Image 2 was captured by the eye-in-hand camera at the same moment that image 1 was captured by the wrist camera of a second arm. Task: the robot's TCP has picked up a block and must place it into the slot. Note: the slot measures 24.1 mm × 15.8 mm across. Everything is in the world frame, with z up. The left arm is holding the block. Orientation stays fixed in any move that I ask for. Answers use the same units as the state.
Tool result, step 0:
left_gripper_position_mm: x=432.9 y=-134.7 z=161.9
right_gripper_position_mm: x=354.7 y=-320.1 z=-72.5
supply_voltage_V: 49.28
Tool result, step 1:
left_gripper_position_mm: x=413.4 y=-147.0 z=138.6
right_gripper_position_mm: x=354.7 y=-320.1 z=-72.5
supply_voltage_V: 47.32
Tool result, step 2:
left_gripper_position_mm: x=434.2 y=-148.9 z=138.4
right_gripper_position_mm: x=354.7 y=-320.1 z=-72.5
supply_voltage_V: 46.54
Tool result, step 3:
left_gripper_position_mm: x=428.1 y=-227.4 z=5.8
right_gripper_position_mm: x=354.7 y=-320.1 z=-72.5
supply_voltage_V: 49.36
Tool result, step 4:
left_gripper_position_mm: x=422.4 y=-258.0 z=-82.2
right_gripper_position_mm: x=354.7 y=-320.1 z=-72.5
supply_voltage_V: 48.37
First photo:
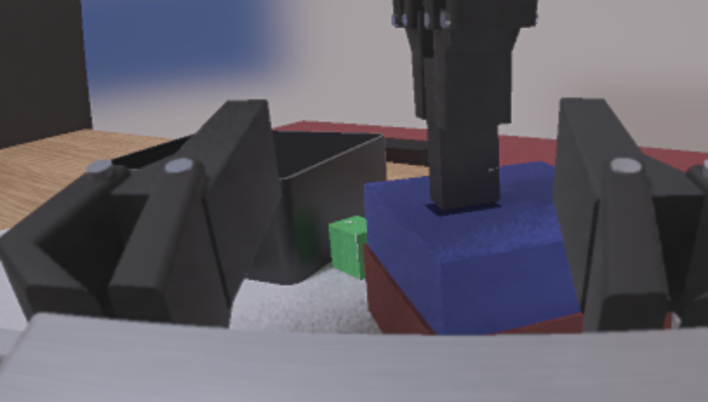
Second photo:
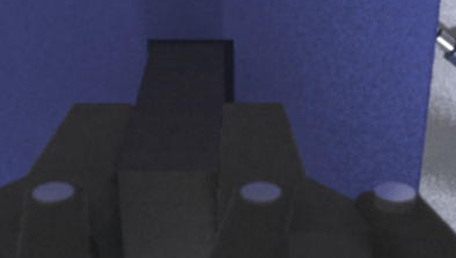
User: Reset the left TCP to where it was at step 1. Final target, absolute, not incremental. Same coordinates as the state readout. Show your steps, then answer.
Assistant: Now at x=422.4 y=-258.0 z=-82.2
Move by x=-9.0 y=111.0 z=220.8
x: 422.4 - 9.0 = 413.4
y: -258.0 + 111.0 = -147.0
z: -82.2 + 220.8 = 138.6
Final answer: x=413.4 y=-147.0 z=138.6

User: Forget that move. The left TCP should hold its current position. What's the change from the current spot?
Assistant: x=0.0 y=0.0 z=0.0
